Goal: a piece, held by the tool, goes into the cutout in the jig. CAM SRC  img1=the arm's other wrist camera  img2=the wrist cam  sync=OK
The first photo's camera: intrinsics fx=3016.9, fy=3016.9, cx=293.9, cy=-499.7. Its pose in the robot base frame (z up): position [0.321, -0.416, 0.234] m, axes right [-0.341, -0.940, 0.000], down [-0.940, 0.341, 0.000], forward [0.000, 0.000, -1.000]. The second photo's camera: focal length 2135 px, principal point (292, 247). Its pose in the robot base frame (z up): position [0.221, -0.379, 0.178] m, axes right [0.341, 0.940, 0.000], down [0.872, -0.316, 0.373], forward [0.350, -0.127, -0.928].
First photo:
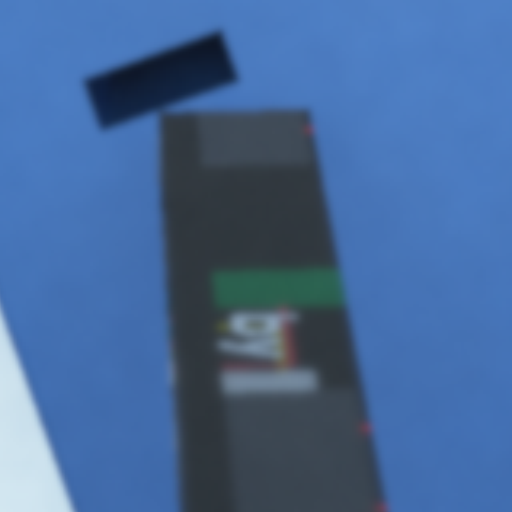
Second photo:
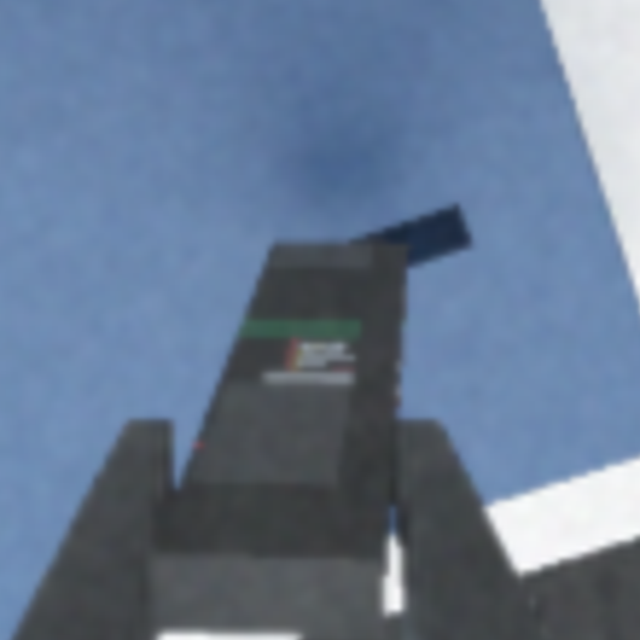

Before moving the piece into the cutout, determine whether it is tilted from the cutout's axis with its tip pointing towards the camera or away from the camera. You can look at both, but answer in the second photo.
Away
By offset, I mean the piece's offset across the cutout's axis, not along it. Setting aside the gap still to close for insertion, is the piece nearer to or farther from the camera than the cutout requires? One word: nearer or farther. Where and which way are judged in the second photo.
nearer
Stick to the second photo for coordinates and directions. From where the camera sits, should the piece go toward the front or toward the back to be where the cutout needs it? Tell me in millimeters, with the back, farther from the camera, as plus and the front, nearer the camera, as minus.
+2.6 mm
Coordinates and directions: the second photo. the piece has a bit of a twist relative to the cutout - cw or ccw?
cw
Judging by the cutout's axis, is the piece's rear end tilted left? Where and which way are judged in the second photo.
Yes
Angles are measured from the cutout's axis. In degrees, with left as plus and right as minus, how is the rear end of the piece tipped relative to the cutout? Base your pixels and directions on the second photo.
+3°
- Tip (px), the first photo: (233, 136)
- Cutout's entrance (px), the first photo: (161, 80)
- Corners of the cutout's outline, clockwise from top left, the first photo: (81, 79), (221, 28), (240, 81), (100, 131)
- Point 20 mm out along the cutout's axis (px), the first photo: (147, 139)
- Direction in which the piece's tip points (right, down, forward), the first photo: [-0.07, -0.18, 0.98]
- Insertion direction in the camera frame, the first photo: [0.00, 0.00, 1.00]
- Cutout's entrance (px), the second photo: (404, 245)
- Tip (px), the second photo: (340, 265)
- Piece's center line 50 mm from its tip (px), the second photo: (298, 457)
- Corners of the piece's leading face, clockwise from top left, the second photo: (273, 240), (408, 243), (408, 291), (272, 288)
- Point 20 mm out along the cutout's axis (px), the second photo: (417, 347)
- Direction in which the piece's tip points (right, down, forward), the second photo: [0.07, -0.20, 0.98]
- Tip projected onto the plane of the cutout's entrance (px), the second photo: (338, 222)
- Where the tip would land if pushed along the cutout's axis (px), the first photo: (236, 108)
